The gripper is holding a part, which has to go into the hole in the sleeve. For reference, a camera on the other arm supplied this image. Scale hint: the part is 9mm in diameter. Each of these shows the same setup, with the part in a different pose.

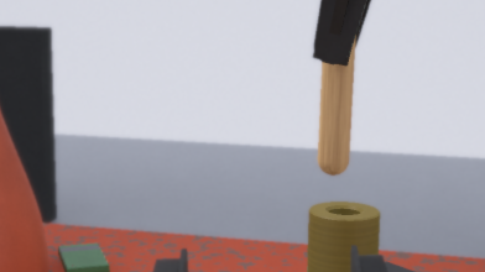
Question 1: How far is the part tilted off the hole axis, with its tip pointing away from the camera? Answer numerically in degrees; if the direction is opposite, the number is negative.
0.3
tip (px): (332, 174)
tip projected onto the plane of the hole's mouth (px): (331, 208)

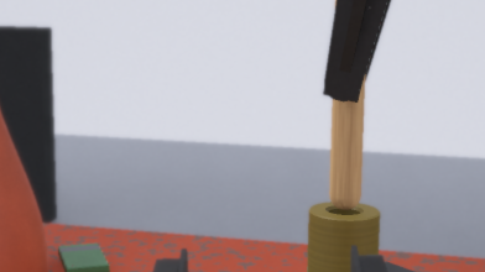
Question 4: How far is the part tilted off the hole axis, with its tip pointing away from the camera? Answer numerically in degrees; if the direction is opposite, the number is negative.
-0.1
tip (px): (344, 209)
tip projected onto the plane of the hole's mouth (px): (344, 210)

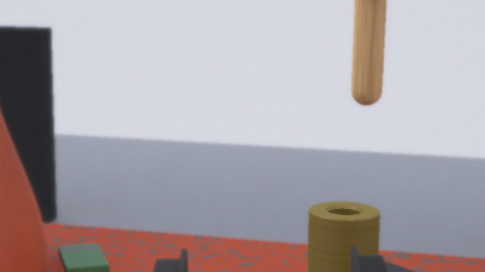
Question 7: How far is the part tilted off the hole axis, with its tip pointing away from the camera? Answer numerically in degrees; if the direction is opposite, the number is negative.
0.0
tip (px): (366, 105)
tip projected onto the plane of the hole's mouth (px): (362, 201)

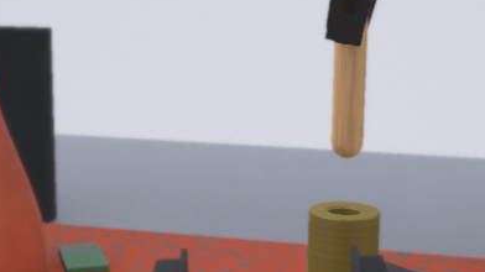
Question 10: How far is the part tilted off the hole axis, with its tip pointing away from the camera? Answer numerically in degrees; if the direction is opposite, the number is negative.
0.0
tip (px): (346, 157)
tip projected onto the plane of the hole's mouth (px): (344, 210)
